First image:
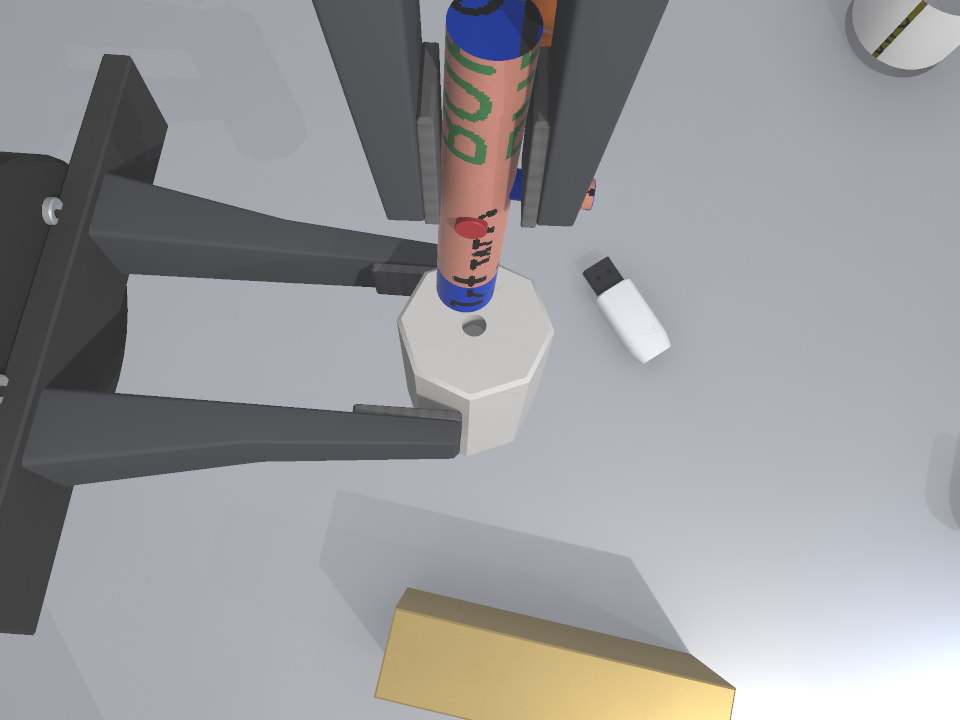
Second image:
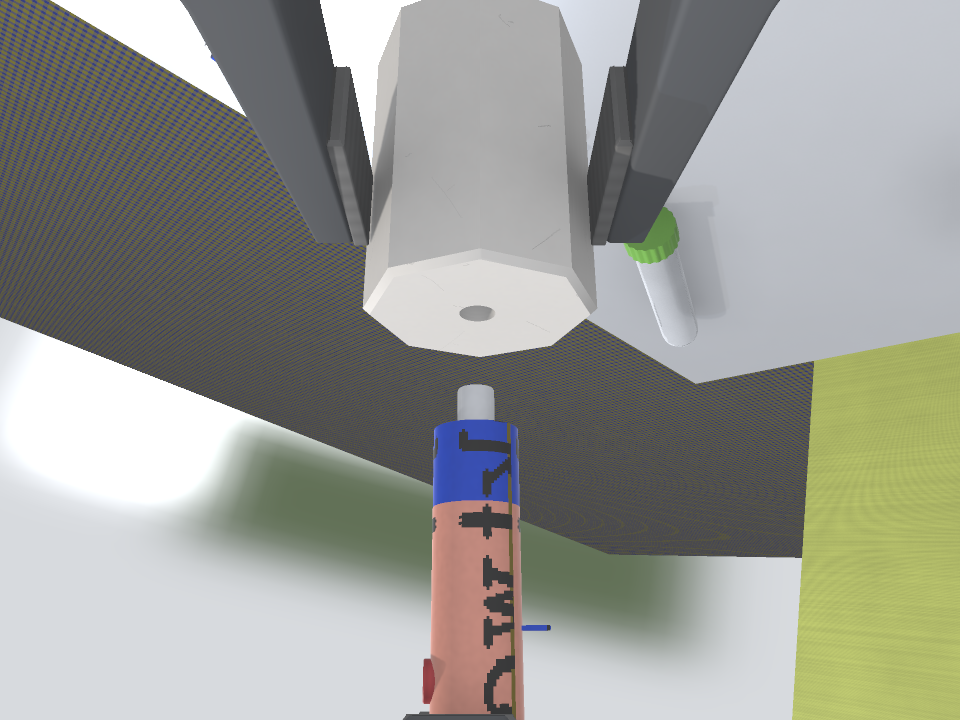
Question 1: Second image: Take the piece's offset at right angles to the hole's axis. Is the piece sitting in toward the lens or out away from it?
in

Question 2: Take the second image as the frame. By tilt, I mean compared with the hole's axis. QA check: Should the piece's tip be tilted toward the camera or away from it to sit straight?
The tip should be tilted 2° away from the camera.

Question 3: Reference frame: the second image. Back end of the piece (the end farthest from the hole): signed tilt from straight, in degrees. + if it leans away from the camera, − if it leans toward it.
2°
